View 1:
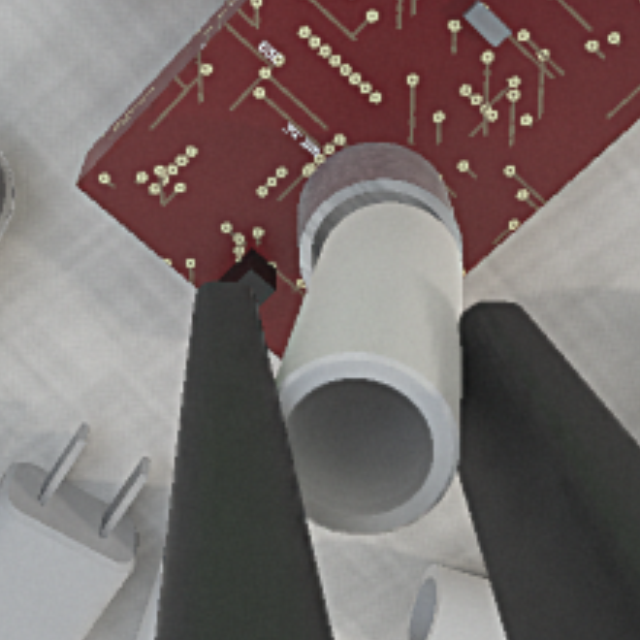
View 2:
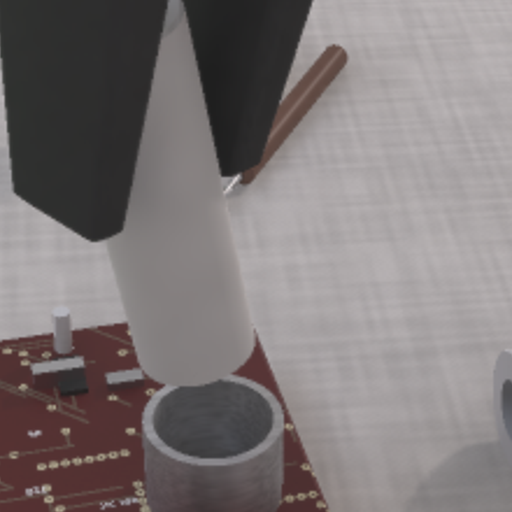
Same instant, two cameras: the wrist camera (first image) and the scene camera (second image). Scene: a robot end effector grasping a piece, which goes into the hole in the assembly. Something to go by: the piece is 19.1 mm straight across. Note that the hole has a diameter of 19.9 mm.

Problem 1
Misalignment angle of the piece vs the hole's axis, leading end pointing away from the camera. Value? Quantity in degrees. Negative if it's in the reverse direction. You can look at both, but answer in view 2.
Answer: +2
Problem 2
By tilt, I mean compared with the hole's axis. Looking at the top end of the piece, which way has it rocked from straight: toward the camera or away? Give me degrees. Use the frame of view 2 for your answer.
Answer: Toward the camera, 2°
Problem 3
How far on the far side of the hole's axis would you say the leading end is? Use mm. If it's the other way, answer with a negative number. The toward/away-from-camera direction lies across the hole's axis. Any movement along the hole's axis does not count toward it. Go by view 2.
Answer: +2.1
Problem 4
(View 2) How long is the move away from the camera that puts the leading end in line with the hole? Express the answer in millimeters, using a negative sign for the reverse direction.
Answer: -2.1
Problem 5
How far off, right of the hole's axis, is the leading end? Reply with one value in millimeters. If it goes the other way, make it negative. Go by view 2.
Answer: -2.5
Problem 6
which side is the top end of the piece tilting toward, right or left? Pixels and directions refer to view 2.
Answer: left
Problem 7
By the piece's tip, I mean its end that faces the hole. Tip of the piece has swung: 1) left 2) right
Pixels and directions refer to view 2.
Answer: 2
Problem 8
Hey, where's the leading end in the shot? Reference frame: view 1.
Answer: [389, 271]
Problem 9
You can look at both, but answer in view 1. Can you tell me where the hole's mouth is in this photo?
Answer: [380, 255]
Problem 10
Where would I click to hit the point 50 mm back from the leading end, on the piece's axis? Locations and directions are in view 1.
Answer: [364, 409]
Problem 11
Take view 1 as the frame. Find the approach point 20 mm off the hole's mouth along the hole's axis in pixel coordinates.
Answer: [390, 314]
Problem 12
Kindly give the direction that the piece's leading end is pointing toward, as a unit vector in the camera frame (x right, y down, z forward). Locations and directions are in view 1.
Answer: [0.23, -0.31, 0.92]
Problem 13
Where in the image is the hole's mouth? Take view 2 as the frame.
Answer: [213, 418]
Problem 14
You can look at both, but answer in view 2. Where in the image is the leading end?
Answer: [196, 346]
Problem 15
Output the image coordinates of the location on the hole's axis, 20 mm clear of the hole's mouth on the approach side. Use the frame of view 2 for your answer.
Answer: [212, 321]
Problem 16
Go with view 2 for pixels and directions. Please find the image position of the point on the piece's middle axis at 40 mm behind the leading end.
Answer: [145, 139]
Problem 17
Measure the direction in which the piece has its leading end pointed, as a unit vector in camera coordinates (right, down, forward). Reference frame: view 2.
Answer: [0.13, 0.74, 0.66]
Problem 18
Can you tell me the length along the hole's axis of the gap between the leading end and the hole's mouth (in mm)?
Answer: 13.5 mm
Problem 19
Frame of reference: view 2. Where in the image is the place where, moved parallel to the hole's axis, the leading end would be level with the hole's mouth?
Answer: [197, 410]
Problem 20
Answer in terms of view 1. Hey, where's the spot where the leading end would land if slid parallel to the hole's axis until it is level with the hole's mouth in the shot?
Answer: [383, 234]
